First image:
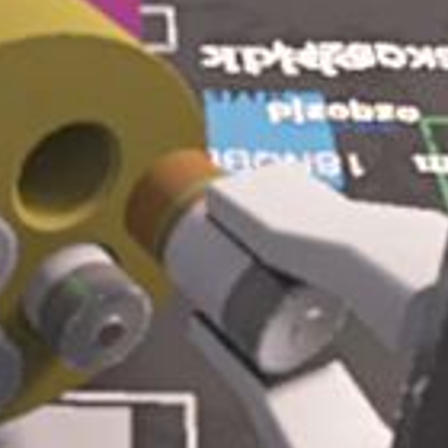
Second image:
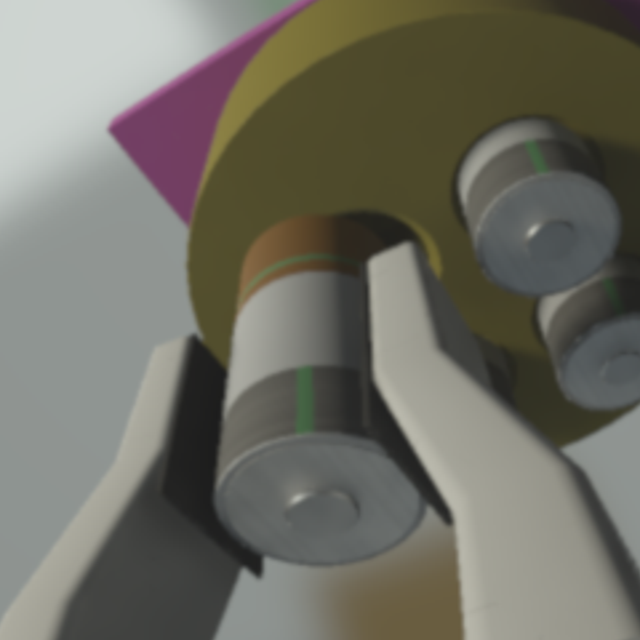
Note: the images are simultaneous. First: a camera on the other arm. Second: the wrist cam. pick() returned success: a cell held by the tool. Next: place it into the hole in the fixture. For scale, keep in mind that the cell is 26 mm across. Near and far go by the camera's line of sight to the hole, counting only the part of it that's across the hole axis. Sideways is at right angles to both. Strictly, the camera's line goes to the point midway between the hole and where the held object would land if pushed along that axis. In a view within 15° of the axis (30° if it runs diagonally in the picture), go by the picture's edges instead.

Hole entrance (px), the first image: (68, 176)
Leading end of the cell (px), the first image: (168, 196)
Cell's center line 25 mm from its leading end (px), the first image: (233, 257)
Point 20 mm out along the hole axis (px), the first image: (113, 219)
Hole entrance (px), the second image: (364, 272)
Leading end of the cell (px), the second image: (318, 279)
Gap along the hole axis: 19.4 mm
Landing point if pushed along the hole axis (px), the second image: (320, 217)
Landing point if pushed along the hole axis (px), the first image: (123, 155)
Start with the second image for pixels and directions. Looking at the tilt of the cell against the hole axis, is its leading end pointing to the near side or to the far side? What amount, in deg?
Far side, 3 degrees
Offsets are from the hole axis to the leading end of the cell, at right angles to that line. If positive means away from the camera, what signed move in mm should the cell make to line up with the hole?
+13.2 mm
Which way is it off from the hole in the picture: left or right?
Left
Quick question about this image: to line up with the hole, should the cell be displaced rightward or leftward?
It should be displaced rightward.
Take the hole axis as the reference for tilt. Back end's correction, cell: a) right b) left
b
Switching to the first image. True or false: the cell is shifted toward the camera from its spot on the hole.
False
